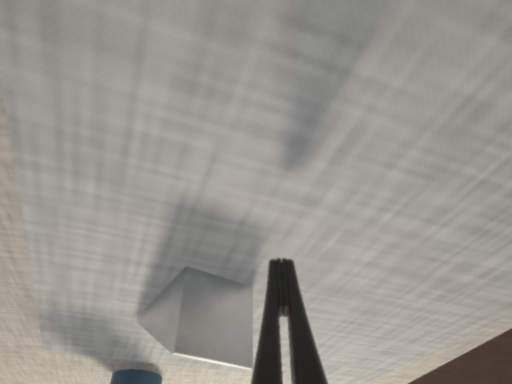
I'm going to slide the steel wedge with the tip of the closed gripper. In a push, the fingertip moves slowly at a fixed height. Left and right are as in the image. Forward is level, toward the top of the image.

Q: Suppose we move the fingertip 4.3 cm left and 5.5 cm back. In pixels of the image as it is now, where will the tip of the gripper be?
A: (184, 327)

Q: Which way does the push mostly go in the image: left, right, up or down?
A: left

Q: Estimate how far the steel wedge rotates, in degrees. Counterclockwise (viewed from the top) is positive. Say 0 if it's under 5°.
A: 22

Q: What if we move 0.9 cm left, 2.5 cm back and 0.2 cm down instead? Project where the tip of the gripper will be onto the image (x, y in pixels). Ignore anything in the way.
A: (254, 292)

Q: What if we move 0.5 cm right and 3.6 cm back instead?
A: (288, 308)
